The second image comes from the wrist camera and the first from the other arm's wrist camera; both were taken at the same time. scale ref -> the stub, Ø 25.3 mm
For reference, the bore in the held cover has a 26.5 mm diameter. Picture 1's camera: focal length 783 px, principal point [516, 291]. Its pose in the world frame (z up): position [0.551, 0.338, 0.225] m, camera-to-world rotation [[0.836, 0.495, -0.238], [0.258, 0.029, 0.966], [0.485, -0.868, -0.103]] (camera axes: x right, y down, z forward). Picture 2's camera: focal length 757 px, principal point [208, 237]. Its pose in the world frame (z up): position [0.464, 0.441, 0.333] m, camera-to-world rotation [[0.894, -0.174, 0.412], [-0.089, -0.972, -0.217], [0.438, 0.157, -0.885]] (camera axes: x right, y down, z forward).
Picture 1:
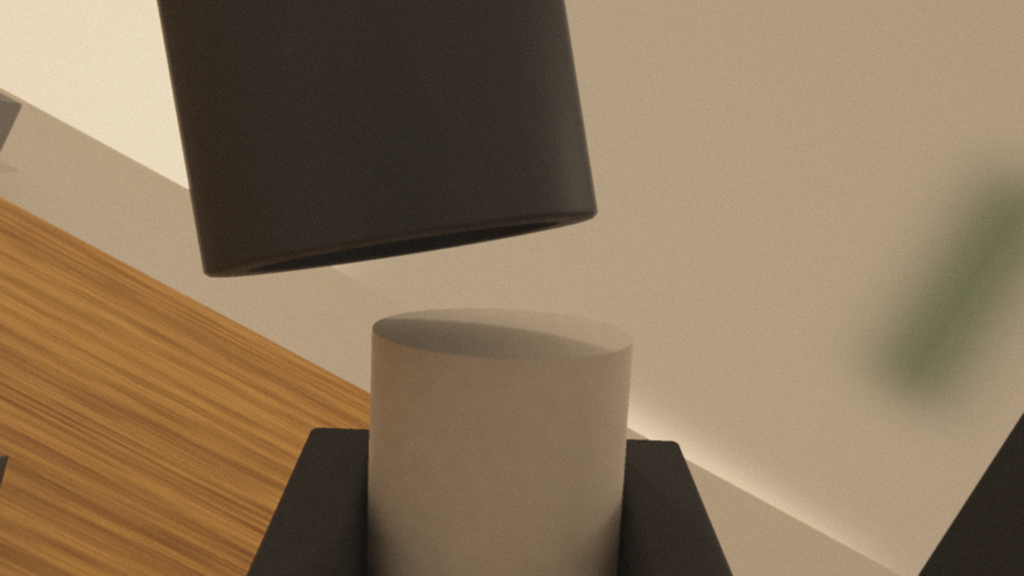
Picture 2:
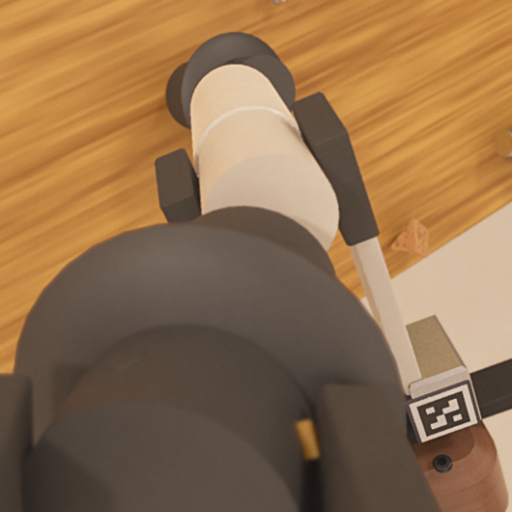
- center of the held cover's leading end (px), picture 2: [246, 292]

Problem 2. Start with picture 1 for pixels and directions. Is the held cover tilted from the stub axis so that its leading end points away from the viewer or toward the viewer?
toward

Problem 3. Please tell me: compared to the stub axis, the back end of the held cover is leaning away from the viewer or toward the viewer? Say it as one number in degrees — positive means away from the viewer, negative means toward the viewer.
+7.1

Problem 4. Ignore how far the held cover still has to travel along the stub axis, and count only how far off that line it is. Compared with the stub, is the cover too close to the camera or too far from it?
Too close

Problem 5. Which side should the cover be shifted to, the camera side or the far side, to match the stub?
The far side, 7.8 mm.
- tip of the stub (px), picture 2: [270, 219]

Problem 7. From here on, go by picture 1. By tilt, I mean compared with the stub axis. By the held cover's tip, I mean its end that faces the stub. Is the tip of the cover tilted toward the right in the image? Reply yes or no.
yes
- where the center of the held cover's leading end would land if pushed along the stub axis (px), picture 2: [243, 273]
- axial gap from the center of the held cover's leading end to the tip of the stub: 8.4 mm
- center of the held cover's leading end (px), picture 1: [408, 247]
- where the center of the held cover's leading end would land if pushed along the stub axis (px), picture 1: [405, 343]
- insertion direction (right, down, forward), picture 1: [-0.05, 0.99, 0.14]
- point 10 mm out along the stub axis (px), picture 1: [508, 227]
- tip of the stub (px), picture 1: [503, 329]

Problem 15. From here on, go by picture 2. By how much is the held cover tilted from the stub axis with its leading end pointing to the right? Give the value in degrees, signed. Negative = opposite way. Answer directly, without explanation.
+12.5

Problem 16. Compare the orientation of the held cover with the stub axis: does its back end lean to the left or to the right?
left
